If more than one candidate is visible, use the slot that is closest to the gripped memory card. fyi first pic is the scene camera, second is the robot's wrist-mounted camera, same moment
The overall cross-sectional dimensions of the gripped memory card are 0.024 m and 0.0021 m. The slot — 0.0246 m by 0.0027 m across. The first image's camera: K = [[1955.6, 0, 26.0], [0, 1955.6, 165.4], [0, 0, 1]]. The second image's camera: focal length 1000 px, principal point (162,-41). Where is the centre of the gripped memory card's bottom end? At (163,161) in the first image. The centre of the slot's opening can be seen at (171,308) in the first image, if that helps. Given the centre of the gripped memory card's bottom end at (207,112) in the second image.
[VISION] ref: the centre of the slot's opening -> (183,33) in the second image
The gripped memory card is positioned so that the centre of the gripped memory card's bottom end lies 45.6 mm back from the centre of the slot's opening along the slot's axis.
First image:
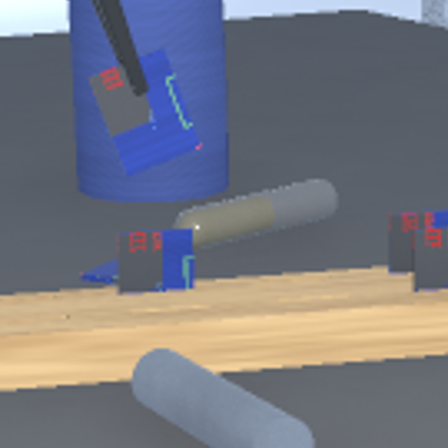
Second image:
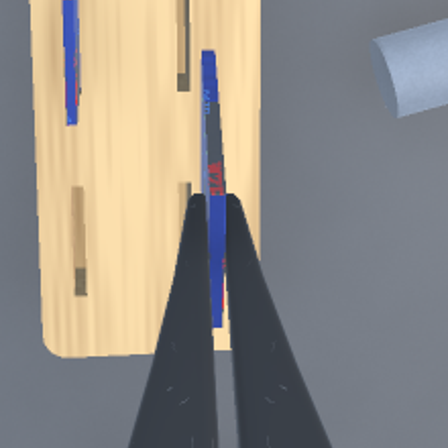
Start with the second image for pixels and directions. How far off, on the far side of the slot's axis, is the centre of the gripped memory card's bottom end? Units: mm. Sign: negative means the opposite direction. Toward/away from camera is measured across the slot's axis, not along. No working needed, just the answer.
1.1

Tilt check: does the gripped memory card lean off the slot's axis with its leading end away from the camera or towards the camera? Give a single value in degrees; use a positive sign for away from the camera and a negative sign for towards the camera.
-17

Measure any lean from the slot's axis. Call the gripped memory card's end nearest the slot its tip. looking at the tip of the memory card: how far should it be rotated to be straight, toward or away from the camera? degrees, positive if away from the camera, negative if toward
+17°

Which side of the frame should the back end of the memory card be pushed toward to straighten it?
Right

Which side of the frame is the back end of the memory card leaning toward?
Left
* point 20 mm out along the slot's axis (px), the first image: (169,244)
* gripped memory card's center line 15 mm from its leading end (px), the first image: (146,115)
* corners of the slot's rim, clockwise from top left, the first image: (130,310), (209,304), (211,306), (132,313)
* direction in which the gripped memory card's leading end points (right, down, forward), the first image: [0.36, 0.92, 0.16]
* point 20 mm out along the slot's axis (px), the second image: (192,60)
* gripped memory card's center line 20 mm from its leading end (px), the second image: (212,200)
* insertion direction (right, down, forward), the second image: [-0.06, -0.18, 0.98]
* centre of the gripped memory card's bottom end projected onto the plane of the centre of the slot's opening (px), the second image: (183,38)
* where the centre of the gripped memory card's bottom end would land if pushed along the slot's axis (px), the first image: (167,309)

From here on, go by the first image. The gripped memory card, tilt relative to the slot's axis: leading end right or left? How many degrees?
19° right

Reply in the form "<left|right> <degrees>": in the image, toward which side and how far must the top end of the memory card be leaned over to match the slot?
right 19

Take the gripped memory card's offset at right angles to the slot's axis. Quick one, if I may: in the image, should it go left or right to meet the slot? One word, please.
right
